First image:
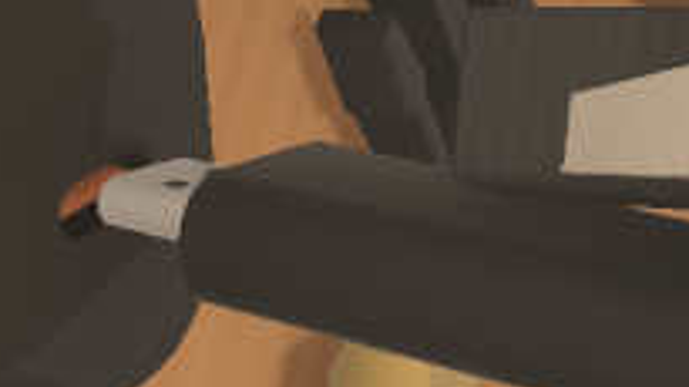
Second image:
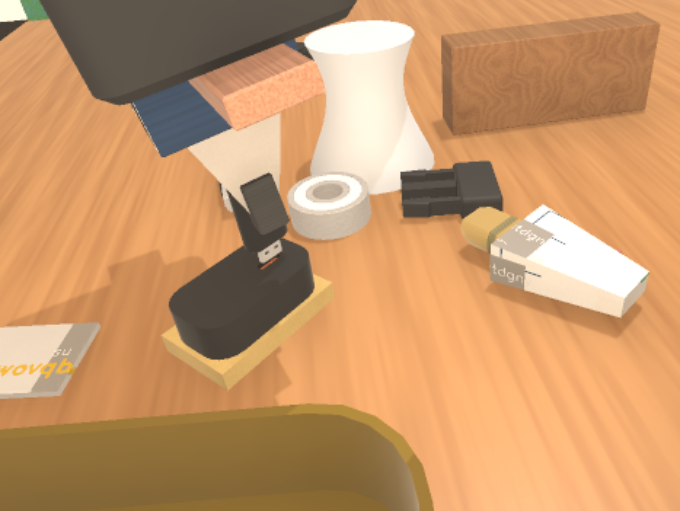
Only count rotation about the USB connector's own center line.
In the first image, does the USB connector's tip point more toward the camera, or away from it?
Away
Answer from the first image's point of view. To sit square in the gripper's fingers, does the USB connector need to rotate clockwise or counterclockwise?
Clockwise
